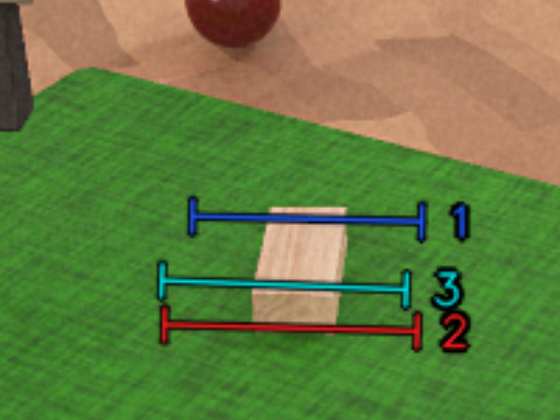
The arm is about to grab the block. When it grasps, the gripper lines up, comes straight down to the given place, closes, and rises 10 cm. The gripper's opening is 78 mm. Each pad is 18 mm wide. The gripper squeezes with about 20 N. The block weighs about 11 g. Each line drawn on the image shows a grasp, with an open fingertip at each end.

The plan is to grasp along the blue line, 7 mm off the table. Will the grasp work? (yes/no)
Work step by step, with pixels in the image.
Open fingertips: (192, 216) and (421, 221)
Way in: clear.
The fingers overlap it by 8 mm from their tips.
Width at the pads: 24 mm
Once gripped, the pads press on it head-on.
Weight: about 11 g
Center of mass: (301, 268), 26 mm horizontally from the middle of where it's gripped
The pads can hold that.
Answer: yes
